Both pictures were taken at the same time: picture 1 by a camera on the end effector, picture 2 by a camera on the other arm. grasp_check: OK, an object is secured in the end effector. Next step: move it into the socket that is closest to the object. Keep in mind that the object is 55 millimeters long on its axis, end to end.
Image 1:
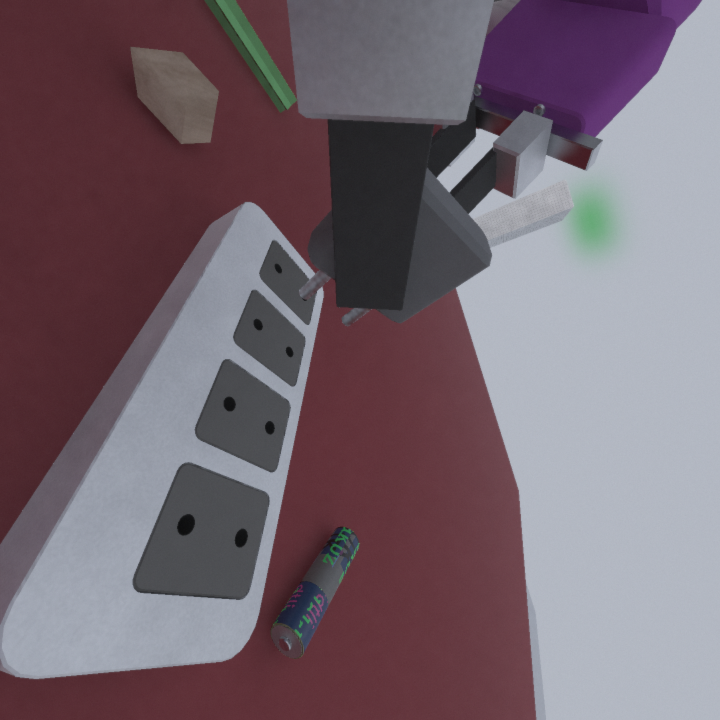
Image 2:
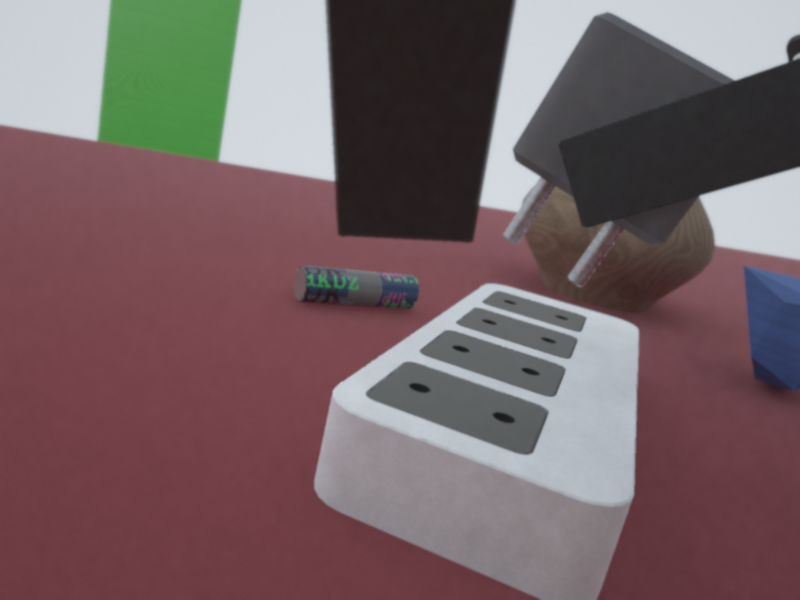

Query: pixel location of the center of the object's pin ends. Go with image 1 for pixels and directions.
(325, 309)

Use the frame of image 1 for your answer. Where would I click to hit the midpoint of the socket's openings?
(274, 338)

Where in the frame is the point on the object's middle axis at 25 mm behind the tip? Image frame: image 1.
(372, 268)

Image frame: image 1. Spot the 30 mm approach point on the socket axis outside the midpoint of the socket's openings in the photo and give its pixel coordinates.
(335, 316)

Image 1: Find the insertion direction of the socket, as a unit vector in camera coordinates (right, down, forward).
[-0.87, 0.27, 0.42]

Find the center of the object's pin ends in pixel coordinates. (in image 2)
(541, 261)

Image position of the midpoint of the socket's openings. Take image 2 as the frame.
(495, 360)

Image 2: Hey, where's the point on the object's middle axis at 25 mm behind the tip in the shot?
(601, 173)

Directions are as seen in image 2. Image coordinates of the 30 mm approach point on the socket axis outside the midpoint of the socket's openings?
(525, 249)

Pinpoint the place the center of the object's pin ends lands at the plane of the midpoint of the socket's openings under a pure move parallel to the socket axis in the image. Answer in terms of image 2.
(512, 366)

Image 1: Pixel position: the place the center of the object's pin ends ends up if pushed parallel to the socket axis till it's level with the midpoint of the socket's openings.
(266, 331)

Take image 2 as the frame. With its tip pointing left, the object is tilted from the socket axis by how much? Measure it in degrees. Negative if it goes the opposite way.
18

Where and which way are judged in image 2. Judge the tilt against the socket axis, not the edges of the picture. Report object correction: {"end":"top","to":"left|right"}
{"end":"top","to":"left"}

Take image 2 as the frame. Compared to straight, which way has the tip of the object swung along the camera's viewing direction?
Away from the camera

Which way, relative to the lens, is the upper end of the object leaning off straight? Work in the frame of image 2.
Toward the lens

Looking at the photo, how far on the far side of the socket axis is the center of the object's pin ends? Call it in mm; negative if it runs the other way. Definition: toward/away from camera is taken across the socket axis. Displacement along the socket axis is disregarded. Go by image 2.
-0.9

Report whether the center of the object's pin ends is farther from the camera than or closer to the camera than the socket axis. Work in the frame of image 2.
Closer

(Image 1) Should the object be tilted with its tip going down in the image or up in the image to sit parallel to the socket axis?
Up

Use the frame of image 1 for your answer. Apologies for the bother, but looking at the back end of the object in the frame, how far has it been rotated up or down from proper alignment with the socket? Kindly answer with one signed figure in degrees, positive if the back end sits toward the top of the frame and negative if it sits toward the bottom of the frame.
+15°
